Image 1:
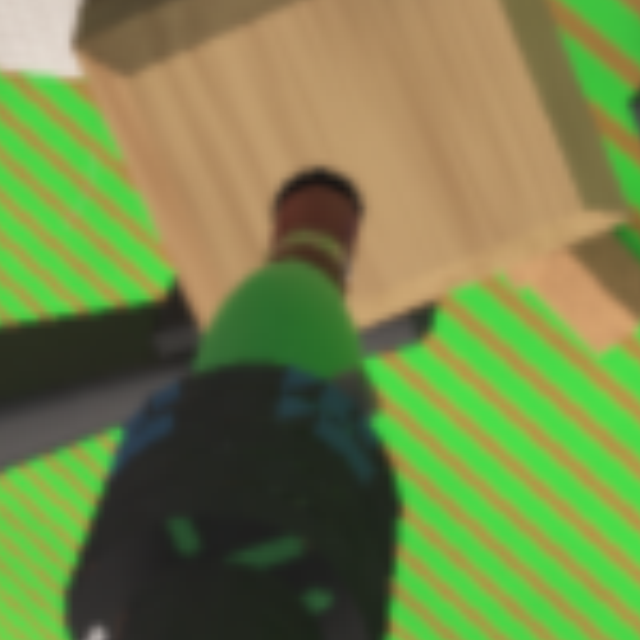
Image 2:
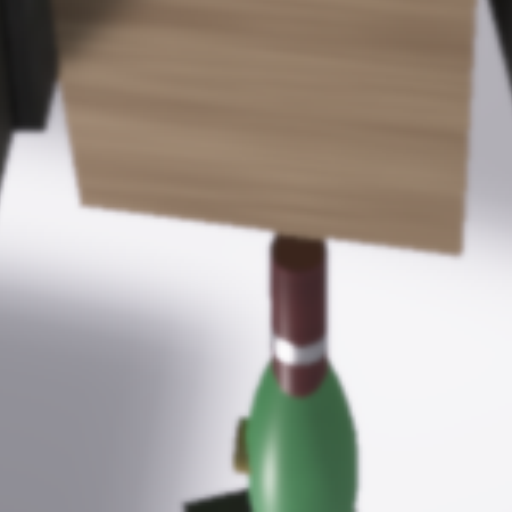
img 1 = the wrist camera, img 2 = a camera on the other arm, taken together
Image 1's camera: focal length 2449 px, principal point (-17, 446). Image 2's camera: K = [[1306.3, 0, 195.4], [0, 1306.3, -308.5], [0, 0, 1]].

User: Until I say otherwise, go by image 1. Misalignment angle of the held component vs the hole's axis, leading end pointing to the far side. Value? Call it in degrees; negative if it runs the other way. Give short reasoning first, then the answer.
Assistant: Leading end at (317, 224)
30 mm back along its center line: (260, 472)
If it were straight, that would be at (346, 446)
The difference has a component of 17.2 px to the far side
At about 22.16 px/mm, that's 17.2 / 22.16 = 0.8 mm
Its rear end leans asin(0.8 / 30) = 2° that way, so its leading end points to the near side
Answer: -2
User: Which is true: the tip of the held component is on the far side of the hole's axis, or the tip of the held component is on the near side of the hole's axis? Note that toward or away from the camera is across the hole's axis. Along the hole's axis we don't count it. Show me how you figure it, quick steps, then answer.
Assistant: Image 1: leading end at (317, 224), hole at (317, 211)
Image 2: leading end at (298, 248), hole at (246, 132)
Let g be the gap along the axis, d the offset away from image 1's camera, and s the offset to the right in image 1
s ≈ -0.1 mm
In image 1 it looks 0.7 mm out along the axis: 0.3 g + 0.95 d = 0.7
In image 2 it looks 7.9 mm out along the axis: 0.67 g + 0.04 d - 0.74 s = 7.9
Solving: g = 11.9 mm, d = -3.0 mm
Answer: near side
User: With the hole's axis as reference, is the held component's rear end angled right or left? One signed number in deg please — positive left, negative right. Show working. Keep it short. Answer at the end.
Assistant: Leading end at (317, 224)
30 mm back along its center line: (260, 472)
If it were straight, that would be at (346, 446)
The difference has a component of 88.4 px left
At about 24.31 px/mm, that's 88.4 / 24.31 = 3.6 mm
Its rear end leans asin(3.6 / 30) = 7° that way, so its leading end points right
Answer: 7
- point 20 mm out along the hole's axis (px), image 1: (333, 331)
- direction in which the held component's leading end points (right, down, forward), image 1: [0.20, -0.42, 0.88]
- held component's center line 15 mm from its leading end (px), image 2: (301, 401)
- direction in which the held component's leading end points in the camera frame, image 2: [-0.05, -0.92, -0.38]
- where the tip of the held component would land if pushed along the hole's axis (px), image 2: (293, 128)
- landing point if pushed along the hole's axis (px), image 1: (309, 160)
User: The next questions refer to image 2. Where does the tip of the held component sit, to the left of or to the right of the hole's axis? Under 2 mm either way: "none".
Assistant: right
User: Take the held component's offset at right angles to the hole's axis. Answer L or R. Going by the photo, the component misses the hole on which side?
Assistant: R
